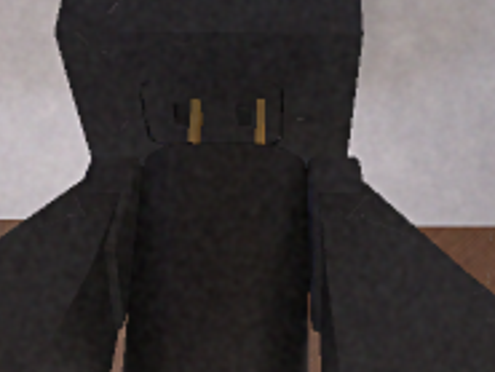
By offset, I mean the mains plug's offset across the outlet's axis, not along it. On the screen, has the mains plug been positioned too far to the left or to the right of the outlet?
It has been positioned too far to the right.

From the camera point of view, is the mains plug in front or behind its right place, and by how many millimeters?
In front, 3.2 mm

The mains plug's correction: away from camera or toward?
Away from the camera.
